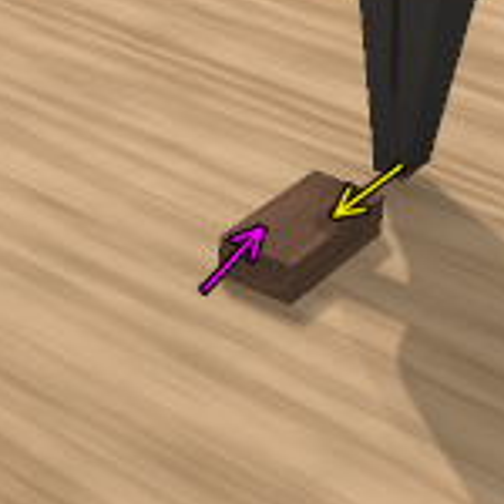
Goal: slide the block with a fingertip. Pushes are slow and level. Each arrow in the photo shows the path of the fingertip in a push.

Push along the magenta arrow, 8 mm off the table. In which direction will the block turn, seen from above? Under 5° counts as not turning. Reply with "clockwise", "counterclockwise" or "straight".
clockwise
